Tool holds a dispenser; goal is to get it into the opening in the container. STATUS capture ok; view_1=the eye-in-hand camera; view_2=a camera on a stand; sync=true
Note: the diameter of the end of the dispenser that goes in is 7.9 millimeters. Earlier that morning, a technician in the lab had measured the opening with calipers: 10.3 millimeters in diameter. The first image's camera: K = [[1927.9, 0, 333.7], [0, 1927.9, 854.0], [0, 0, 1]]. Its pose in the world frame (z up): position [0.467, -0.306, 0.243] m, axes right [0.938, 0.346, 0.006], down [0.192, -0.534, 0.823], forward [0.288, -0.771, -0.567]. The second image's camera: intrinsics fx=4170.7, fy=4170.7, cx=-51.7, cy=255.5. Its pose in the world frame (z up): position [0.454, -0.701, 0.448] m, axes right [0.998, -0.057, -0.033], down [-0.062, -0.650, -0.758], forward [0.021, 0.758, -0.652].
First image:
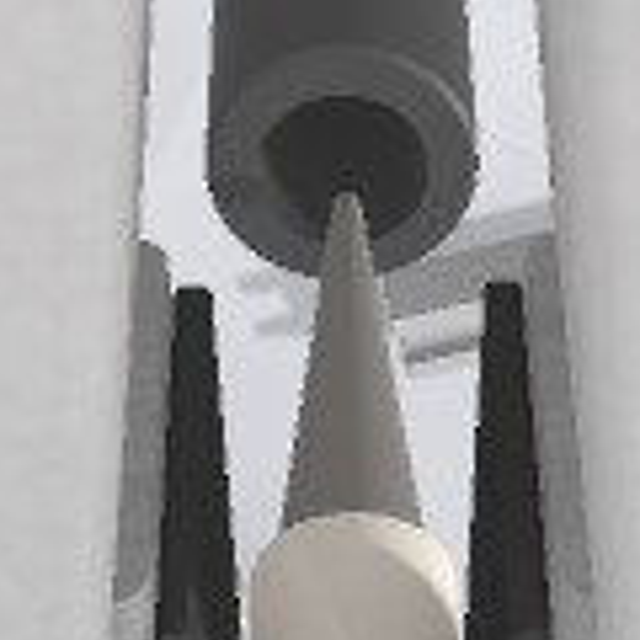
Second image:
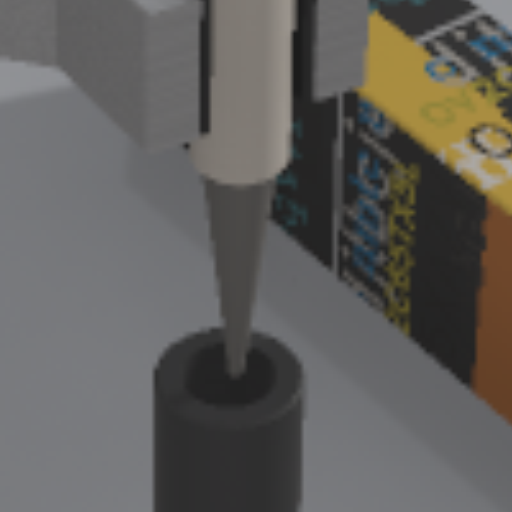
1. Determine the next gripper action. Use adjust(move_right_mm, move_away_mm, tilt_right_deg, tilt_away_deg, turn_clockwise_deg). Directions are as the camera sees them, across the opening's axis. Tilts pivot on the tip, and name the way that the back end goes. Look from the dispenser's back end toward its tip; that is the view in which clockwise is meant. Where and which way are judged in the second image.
adjust(-0.8, 0.9, 0, 0, 0)
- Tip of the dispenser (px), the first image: (346, 204)
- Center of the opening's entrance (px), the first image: (342, 173)
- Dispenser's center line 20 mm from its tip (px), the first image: (350, 442)
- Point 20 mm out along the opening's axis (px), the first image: (345, 408)
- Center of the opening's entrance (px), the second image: (229, 375)
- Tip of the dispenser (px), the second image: (236, 371)
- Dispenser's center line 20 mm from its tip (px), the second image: (238, 228)
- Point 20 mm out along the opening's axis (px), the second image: (231, 233)
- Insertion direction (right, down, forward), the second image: [0.03, 0.76, 0.65]
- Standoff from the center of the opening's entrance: 1.4 mm
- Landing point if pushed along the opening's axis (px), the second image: (236, 380)
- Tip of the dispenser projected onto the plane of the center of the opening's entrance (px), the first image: (346, 189)

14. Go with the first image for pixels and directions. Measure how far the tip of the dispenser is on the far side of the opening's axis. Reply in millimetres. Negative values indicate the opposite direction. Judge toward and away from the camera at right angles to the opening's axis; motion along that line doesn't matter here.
+1.1

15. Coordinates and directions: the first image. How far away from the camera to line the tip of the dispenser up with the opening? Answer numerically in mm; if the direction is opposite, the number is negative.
-1.1
